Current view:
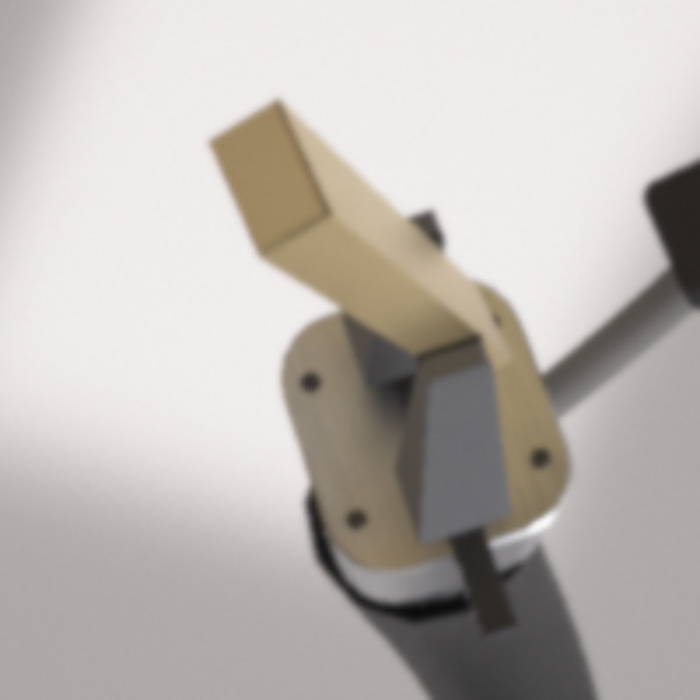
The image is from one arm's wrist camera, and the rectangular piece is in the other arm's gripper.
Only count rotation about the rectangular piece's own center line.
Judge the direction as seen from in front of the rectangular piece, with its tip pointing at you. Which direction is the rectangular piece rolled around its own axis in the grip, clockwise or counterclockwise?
Counterclockwise
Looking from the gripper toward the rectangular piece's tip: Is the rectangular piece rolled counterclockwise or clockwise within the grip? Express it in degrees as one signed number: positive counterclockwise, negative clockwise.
-5.3
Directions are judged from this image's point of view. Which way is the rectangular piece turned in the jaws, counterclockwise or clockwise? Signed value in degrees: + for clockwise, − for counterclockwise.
-5.3
